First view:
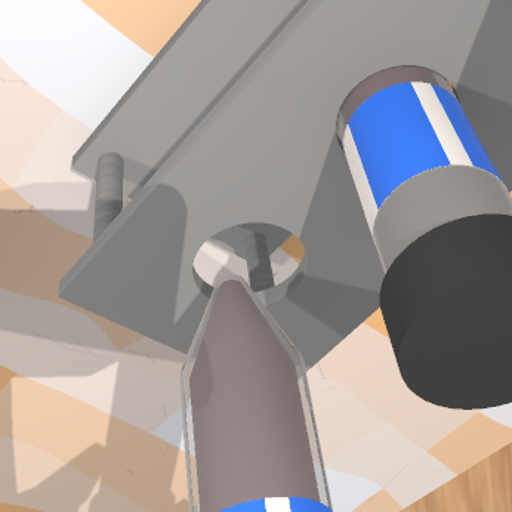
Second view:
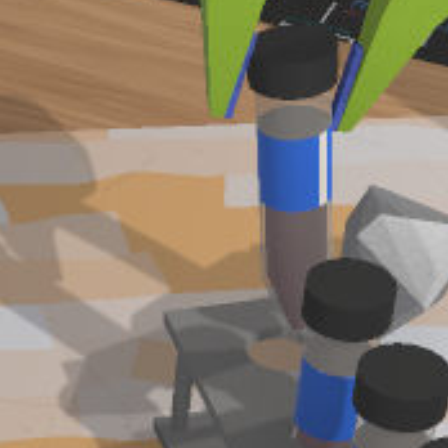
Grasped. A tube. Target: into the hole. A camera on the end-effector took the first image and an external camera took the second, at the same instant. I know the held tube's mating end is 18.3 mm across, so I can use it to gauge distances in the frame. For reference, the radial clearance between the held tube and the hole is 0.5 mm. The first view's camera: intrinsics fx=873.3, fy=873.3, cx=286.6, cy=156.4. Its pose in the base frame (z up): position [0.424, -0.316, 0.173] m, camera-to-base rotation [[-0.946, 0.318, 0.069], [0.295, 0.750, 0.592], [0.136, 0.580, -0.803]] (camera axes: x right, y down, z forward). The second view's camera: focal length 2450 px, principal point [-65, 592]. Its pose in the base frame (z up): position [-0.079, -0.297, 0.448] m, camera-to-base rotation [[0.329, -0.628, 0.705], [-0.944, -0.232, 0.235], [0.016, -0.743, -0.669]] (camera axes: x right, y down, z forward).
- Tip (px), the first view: [230, 283]
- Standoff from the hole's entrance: 5.3 mm
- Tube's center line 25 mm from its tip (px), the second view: [296, 245]
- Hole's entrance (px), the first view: [250, 267]
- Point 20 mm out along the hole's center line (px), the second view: [290, 286]
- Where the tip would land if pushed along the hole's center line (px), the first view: [227, 260]
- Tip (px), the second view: [298, 328]
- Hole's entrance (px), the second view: [282, 349]
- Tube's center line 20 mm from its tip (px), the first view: [245, 393]
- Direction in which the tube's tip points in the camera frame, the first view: [-0.15, -0.69, 0.71]
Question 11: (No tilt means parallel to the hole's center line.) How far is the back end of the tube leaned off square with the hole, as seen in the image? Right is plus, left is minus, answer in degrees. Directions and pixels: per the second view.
-8°
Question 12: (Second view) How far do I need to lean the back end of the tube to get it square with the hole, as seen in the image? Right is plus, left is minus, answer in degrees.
8°
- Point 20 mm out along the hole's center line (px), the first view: [264, 359]
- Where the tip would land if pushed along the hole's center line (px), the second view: [295, 344]
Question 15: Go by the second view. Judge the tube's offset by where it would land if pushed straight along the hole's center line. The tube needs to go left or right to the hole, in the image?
Left
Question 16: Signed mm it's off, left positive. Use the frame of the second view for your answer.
-3.3 mm
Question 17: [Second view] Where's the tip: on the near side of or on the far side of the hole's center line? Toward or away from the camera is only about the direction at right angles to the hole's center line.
Far side
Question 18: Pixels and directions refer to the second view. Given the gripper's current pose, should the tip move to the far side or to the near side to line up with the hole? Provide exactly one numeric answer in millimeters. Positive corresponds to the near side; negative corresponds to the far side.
2.6
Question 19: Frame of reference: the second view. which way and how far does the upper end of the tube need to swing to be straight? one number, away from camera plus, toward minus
-3°
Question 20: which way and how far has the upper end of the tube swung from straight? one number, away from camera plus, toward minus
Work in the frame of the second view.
+3°
